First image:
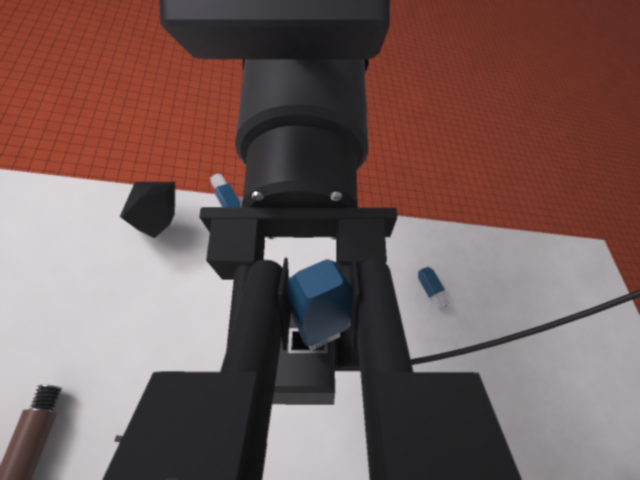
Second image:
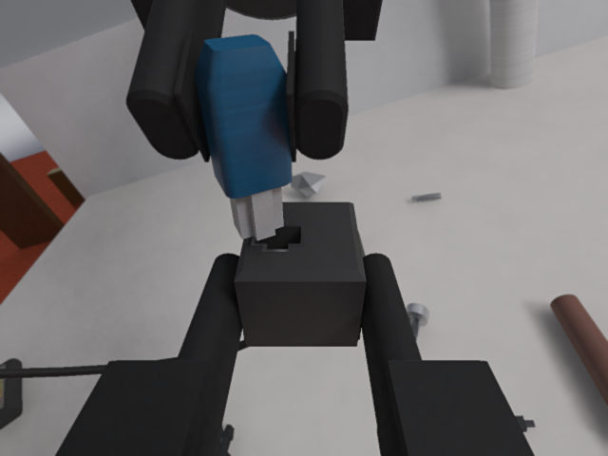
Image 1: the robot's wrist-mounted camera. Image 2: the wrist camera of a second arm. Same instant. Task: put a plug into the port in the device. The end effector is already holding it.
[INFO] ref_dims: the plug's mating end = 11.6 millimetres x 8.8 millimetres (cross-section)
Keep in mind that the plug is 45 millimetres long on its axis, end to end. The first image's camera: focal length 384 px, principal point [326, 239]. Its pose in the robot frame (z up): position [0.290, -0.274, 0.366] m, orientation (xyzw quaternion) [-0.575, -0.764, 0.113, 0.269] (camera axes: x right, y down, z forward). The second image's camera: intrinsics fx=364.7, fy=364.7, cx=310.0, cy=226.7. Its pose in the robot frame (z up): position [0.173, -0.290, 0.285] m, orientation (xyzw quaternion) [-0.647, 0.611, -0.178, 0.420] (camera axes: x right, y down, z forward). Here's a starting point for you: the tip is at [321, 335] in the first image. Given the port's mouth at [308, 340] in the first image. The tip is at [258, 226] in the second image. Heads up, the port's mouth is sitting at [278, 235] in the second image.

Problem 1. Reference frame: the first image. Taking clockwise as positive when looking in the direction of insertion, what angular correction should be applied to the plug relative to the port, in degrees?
27°
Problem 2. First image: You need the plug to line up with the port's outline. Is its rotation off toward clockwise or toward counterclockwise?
It's off toward counterclockwise.
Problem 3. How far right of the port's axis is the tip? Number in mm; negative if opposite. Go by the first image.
+5.1
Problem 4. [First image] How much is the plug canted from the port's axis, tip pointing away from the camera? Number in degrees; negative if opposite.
-2
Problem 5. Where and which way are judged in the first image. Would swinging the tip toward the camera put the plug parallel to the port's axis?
No
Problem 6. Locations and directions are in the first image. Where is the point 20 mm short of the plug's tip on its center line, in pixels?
[320, 314]
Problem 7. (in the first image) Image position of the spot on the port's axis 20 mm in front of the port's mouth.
[305, 322]
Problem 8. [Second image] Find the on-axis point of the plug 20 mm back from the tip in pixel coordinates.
[251, 160]
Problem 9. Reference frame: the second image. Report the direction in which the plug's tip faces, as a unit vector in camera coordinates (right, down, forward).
[0.00, 0.76, 0.65]
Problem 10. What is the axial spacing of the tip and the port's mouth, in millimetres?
3.7
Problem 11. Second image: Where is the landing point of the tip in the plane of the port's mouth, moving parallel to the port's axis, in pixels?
[260, 236]
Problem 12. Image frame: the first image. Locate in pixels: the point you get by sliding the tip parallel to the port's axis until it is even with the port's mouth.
[321, 338]
